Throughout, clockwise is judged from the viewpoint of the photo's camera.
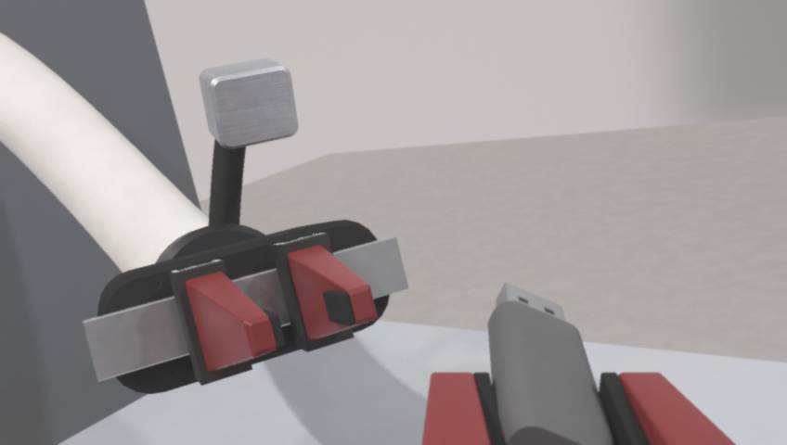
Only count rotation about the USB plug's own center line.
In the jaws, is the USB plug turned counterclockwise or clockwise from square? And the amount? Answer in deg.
23° clockwise
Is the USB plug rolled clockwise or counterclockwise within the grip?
Clockwise
